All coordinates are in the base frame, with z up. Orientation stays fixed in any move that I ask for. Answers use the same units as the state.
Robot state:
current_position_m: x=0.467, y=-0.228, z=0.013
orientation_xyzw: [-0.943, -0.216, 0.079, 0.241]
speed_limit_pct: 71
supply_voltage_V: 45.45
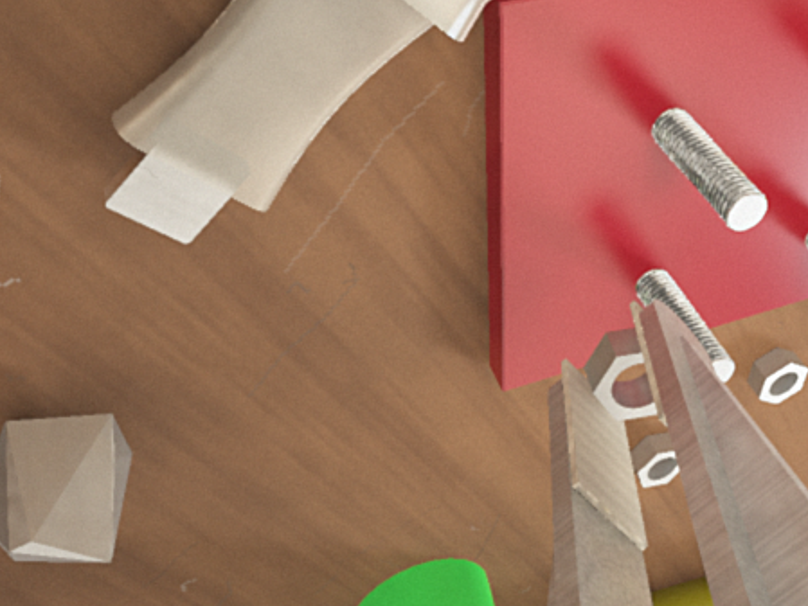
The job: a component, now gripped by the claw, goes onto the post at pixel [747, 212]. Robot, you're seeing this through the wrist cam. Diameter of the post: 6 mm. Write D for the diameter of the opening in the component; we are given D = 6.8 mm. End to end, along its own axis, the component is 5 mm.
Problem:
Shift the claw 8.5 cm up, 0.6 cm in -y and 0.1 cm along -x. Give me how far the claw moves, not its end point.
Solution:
x=-0.001, y=-0.006, z=0.085
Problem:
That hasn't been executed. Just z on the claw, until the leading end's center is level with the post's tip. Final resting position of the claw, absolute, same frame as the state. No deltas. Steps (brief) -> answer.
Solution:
Now at x=0.467, y=-0.228, z=0.013
Move by x=0.000, y=0.000, z=-0.010
x: 0.467 + 0.000 = 0.467
y: -0.228 + 0.000 = -0.228
z: 0.013 - 0.010 = 0.003
So: x=0.467, y=-0.228, z=0.003
